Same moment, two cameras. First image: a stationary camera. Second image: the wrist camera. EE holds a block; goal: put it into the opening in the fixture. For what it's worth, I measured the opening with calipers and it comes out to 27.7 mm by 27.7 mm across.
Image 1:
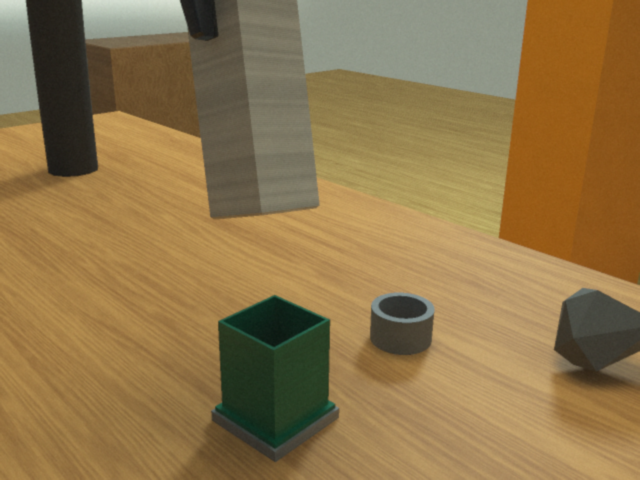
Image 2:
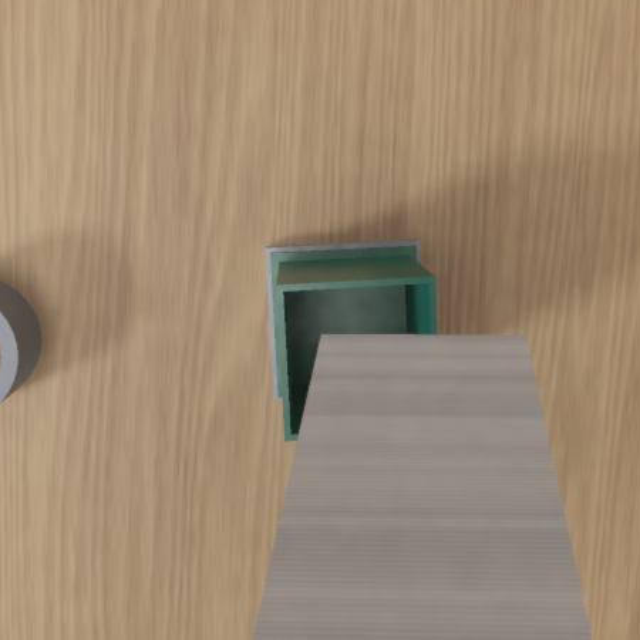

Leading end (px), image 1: [265, 214]
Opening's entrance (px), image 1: [274, 320]
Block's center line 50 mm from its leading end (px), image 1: [248, 69]
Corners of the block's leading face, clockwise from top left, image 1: [214, 219], [268, 212], [316, 208], [262, 215]
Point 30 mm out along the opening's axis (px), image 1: [273, 247]
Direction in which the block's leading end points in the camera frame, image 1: [0.11, 0.99, 0.07]
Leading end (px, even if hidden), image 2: [423, 416]
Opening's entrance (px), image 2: [360, 359]
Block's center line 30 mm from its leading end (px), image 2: [422, 577]
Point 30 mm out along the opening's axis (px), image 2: [375, 402]
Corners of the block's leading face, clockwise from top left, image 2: [329, 336], [518, 338], [509, 489], [336, 487]
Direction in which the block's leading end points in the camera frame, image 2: [0.03, -0.41, 0.91]
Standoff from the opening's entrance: 45 mm
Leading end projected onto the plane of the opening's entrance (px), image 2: [387, 347]
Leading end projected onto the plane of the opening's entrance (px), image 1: [267, 327]
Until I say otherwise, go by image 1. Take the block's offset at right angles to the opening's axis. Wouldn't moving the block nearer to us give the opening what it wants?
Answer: No
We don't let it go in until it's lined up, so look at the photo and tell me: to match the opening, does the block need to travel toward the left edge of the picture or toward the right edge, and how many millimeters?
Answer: Toward the right edge, 3 mm
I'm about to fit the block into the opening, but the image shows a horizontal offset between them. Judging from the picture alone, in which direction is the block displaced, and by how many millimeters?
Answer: Left, 3 mm.
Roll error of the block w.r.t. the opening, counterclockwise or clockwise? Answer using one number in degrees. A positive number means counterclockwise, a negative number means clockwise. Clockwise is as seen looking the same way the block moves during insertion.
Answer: -1
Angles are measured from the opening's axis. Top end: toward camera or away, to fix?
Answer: toward
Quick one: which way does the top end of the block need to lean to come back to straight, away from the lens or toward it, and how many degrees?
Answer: Toward the lens, 19°
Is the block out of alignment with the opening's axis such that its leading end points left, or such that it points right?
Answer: Right
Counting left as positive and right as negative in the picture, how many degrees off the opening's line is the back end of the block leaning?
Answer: 6°
